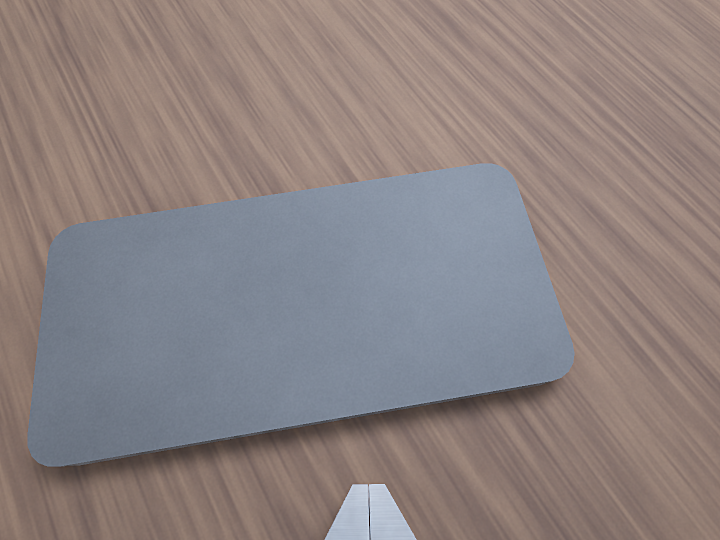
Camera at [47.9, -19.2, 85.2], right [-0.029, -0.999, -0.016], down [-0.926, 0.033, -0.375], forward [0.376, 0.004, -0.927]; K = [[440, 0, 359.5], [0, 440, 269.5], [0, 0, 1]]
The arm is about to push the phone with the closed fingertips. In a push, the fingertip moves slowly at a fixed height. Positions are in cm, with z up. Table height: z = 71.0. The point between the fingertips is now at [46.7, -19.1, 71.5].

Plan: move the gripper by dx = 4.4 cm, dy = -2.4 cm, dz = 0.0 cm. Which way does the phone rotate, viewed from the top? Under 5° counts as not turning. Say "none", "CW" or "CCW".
CCW
